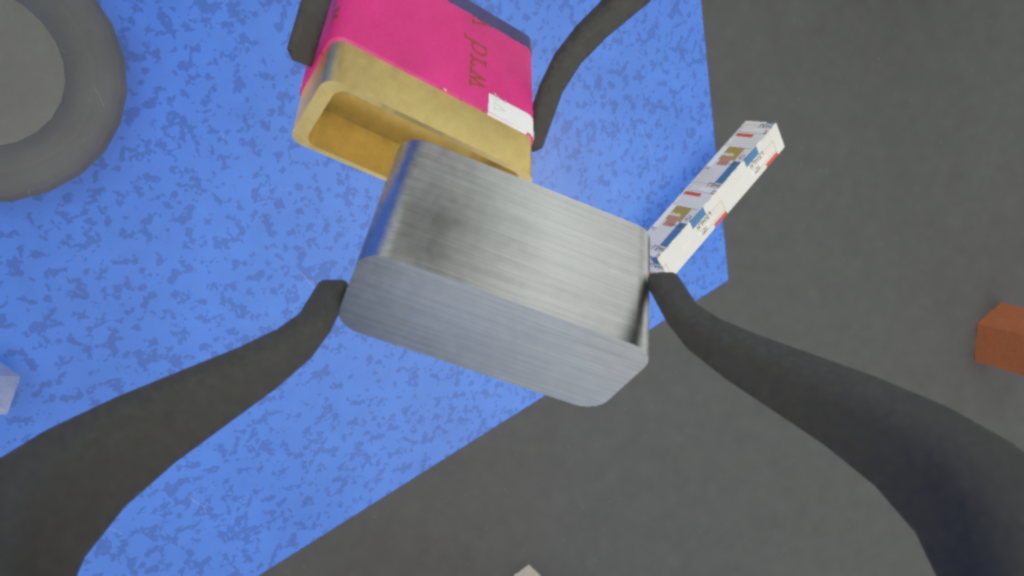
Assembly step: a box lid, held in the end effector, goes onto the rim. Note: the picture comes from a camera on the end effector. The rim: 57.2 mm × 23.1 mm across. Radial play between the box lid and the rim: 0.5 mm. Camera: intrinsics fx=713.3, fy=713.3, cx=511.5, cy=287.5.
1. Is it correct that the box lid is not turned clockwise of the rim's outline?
Yes
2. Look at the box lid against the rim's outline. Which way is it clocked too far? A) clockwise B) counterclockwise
B
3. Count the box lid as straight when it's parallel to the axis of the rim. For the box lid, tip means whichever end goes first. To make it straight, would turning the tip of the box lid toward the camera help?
Yes
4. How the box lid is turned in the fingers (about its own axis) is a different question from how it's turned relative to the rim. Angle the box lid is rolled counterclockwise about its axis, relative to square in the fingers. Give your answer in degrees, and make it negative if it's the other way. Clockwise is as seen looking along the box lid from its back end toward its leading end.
-22.1
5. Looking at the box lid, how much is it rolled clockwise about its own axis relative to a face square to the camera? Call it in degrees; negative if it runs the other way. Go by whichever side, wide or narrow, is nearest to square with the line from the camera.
+14.9
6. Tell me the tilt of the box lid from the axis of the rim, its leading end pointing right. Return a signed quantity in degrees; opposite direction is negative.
+8.1
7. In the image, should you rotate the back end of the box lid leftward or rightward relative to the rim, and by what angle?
Rightward, 8.1°
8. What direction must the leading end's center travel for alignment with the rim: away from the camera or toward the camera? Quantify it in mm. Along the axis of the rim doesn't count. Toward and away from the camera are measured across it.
Toward, 0.2 mm
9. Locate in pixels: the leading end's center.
(513, 222)
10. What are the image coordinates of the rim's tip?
(416, 159)
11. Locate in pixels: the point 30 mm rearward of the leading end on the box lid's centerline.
(495, 324)
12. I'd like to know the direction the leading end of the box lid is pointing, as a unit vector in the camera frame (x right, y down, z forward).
[0.13, -0.77, 0.63]
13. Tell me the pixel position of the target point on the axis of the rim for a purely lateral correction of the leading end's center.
(411, 216)
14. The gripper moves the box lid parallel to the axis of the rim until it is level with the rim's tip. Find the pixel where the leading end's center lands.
(513, 165)
